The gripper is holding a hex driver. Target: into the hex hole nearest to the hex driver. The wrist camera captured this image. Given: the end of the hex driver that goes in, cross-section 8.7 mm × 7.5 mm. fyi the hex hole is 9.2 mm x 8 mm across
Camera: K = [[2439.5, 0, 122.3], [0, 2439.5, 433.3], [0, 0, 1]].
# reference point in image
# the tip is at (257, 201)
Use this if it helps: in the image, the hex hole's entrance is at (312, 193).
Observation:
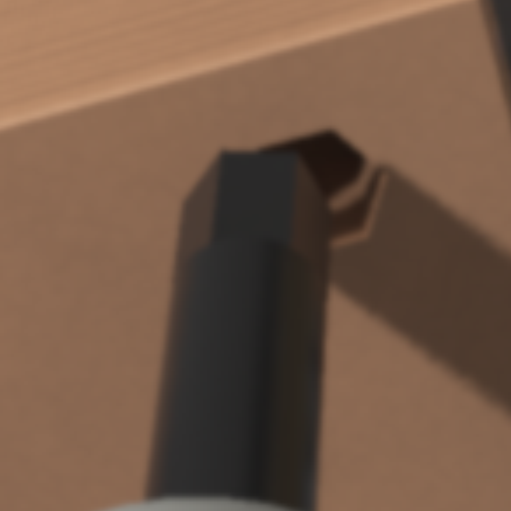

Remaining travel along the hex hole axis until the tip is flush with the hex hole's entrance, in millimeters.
5 mm
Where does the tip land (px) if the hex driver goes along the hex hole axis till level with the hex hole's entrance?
(255, 159)
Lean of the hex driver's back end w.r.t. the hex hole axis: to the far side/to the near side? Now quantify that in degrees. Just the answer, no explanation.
far side, 3 degrees
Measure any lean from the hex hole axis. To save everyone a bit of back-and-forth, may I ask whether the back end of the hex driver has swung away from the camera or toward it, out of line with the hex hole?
Away
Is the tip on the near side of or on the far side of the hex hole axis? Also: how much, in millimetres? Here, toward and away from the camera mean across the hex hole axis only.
near side, 3 mm
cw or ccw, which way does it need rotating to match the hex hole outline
ccw
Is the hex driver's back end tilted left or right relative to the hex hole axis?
left
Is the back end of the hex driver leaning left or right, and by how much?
Left, 4°
